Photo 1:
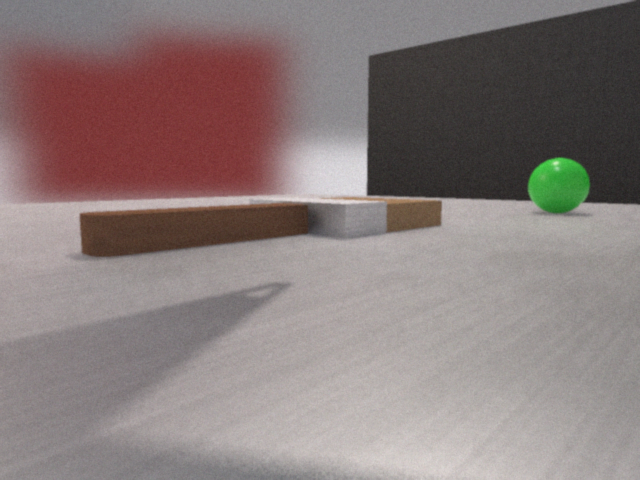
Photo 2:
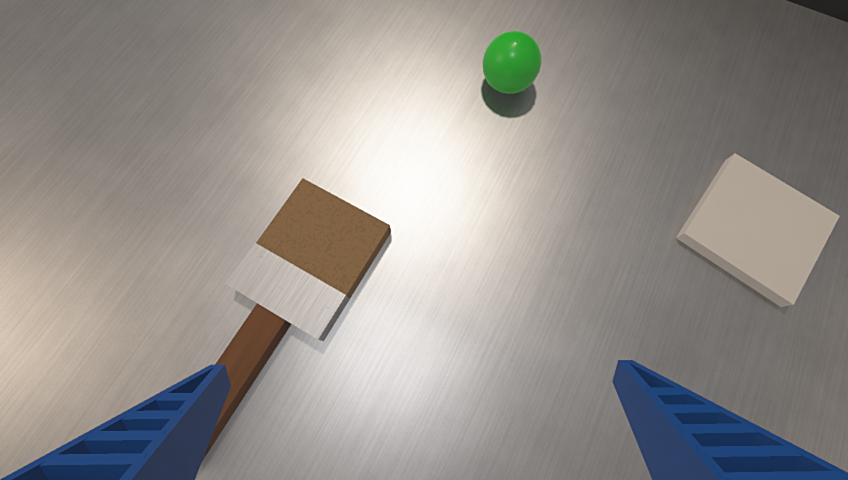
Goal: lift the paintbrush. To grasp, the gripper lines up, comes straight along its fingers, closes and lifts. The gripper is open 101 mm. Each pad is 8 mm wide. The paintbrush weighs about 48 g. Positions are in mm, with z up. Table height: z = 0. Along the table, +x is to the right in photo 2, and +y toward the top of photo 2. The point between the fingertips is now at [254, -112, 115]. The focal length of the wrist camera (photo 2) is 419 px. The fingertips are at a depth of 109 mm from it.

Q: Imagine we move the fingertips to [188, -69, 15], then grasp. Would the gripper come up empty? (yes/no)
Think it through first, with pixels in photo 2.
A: Open fingertips: [198, 288] and [393, 286]
Their height above the table: 15 mm
Way in: clear.
The fingers overlap it by 1 mm from their tips.
They meet a corner or a slope.
That's too steep for friction to hold.
Answer: yes

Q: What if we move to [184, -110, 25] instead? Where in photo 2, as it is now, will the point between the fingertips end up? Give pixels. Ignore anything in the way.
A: [273, 369]

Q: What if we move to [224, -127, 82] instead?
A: [331, 421]

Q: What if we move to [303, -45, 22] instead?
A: [517, 239]

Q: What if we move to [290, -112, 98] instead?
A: [542, 373]

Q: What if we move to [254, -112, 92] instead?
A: [422, 373]

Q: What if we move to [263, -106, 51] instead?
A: [444, 359]
